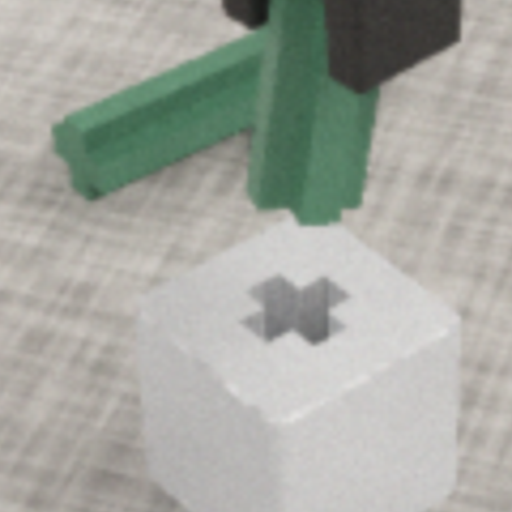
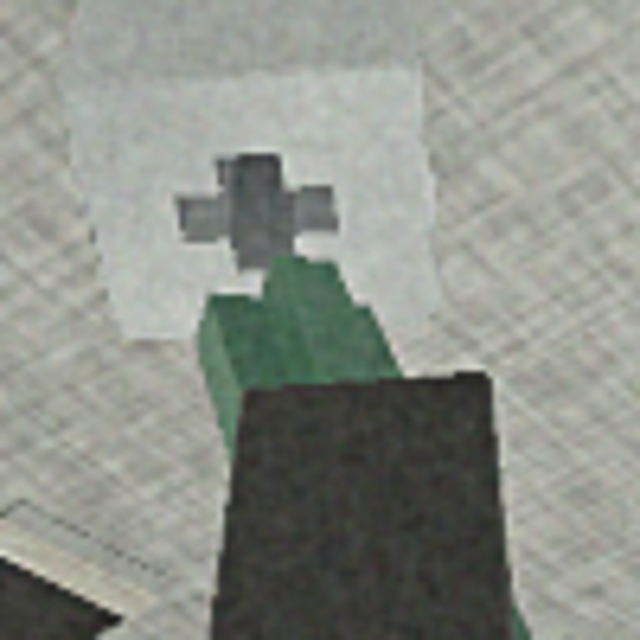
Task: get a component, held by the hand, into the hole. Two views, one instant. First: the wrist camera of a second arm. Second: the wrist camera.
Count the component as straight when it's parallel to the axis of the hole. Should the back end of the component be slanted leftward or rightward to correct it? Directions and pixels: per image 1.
It should be slanted leftward.
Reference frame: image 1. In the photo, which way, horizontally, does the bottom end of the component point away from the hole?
Left
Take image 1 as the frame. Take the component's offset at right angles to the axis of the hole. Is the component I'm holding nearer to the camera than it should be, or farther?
It's farther than it should be.
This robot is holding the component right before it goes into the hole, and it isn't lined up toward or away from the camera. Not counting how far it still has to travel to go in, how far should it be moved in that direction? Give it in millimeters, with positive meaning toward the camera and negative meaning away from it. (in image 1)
+2.1 mm
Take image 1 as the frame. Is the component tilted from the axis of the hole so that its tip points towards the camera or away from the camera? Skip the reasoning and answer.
Towards
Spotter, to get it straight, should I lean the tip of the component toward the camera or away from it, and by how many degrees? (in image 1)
Away from the camera, 12°
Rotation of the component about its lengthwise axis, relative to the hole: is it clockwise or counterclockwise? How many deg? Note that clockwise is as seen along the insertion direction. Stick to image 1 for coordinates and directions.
Clockwise, 23°
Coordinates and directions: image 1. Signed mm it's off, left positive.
-1.0 mm
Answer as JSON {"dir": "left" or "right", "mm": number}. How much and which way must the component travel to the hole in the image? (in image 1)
{"dir": "left", "mm": 1.0}
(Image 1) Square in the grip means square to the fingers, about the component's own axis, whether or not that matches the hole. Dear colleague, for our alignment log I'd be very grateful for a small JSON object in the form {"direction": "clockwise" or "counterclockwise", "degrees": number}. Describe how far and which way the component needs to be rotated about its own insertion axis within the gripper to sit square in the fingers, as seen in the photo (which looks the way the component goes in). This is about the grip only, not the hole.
{"direction": "counterclockwise", "degrees": 23}
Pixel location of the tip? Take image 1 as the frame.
(303, 199)
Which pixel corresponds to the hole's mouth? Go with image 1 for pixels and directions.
(296, 309)
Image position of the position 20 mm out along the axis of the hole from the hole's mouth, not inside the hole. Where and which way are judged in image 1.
(291, 152)
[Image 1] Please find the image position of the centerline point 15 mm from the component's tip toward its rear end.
(323, 60)
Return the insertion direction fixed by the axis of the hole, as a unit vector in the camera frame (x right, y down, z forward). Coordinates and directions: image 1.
[0.03, 0.75, 0.66]
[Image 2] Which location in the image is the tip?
(282, 323)
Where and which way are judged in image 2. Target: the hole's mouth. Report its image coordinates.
(257, 214)
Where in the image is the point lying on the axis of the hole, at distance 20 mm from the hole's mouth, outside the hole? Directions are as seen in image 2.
(249, 420)
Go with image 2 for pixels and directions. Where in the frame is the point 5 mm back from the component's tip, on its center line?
(300, 371)
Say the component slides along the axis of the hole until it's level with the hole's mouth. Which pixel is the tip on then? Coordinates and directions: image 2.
(284, 201)
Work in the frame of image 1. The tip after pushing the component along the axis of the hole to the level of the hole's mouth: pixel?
(305, 295)
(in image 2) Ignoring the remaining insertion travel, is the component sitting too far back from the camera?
No.
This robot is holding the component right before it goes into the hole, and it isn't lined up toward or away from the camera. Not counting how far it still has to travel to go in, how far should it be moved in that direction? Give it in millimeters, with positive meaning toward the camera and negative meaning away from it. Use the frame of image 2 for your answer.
-1.3 mm
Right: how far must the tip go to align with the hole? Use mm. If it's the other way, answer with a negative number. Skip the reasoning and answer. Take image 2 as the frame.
-1.9
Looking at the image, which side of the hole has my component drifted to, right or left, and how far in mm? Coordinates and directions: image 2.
Right, 1.9 mm
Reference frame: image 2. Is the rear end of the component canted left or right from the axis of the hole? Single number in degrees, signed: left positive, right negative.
-13
